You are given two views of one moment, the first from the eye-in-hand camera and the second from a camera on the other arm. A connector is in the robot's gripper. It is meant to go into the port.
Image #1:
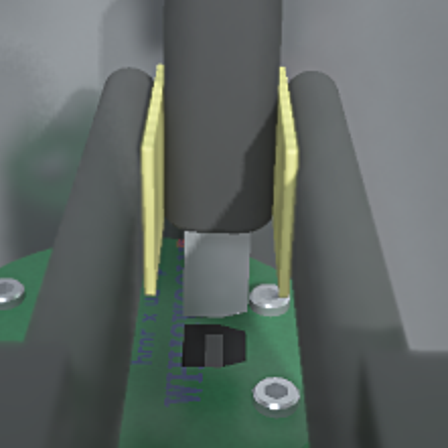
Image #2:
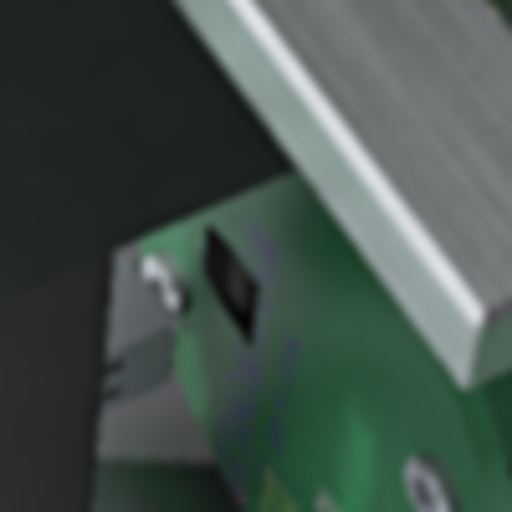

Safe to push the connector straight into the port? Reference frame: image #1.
Yes. It's lined up and straight, so guide it straight in.
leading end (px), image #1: (216, 298)
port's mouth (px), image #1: (214, 345)
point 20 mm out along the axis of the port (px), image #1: (217, 199)
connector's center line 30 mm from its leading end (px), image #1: (221, 59)
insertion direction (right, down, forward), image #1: [-0.01, 0.91, 0.41]
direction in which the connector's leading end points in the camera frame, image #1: [-0.02, 0.91, 0.41]
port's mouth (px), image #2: (229, 281)
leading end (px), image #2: (152, 315)
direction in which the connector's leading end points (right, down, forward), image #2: [0.86, -0.33, 0.39]
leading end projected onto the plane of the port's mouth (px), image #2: (229, 279)
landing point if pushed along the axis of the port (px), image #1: (215, 345)
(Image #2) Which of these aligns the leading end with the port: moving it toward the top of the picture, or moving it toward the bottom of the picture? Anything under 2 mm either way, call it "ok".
ok
